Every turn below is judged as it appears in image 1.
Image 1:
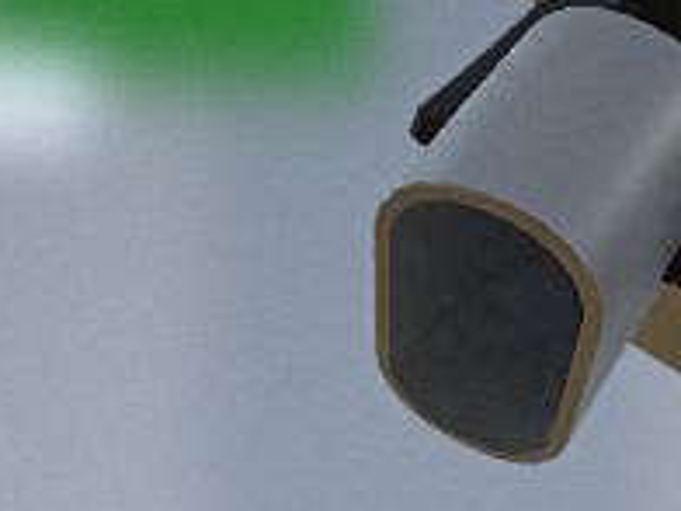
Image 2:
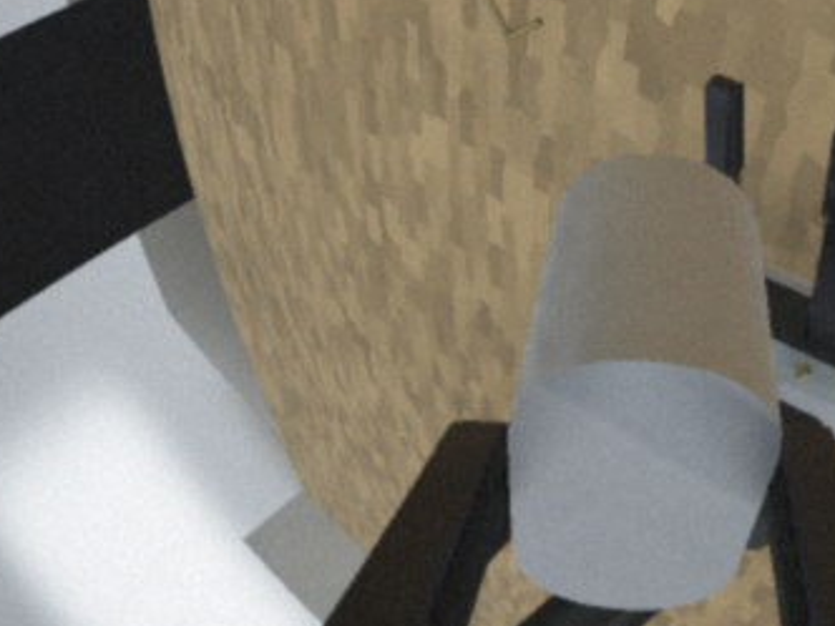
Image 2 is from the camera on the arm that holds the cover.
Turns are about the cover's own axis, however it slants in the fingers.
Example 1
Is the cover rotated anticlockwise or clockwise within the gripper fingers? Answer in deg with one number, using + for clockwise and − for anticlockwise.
-8
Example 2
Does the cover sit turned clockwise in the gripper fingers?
no
